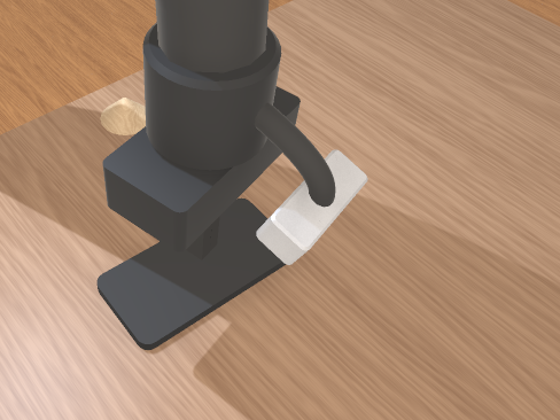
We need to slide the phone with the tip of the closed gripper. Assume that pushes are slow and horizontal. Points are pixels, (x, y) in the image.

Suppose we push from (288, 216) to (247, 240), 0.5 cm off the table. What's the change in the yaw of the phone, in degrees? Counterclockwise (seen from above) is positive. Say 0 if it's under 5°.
0
